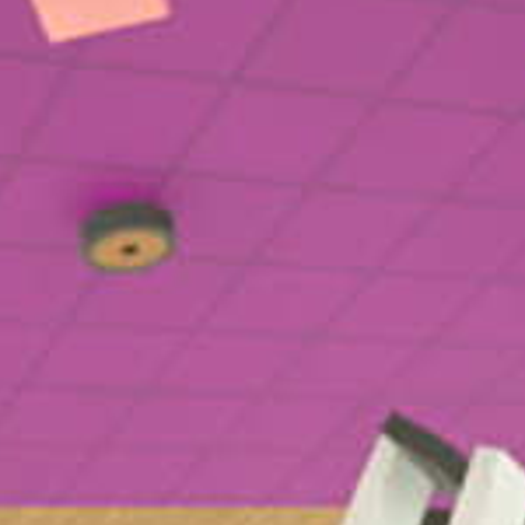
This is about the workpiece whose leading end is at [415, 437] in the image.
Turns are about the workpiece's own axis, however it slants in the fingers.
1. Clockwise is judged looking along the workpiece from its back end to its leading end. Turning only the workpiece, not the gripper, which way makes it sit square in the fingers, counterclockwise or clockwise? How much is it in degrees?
20 degrees clockwise

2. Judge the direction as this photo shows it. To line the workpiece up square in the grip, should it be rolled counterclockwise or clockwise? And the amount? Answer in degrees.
20 degrees counterclockwise

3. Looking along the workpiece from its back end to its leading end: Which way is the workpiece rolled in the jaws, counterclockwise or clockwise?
counterclockwise

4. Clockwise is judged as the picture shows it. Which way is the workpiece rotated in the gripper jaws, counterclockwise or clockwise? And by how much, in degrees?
20 degrees clockwise
